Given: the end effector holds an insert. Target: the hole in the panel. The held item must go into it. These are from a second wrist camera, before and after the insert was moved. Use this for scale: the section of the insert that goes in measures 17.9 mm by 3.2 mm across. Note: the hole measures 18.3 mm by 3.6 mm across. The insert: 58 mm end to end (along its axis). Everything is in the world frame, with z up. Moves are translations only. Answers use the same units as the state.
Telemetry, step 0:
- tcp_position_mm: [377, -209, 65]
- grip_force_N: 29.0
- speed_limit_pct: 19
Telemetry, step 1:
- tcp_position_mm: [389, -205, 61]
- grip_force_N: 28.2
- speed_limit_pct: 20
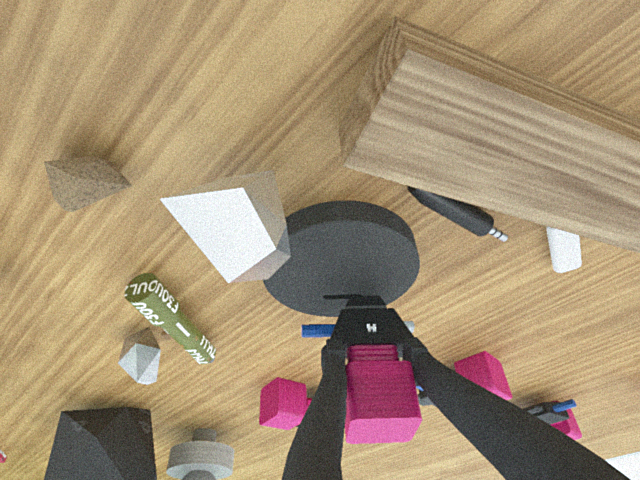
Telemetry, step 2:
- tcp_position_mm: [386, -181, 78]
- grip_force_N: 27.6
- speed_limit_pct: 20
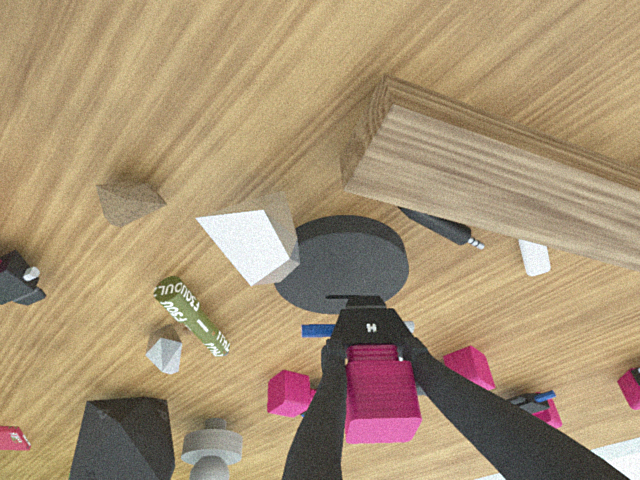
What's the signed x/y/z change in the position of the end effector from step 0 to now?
[9, 28, 13]
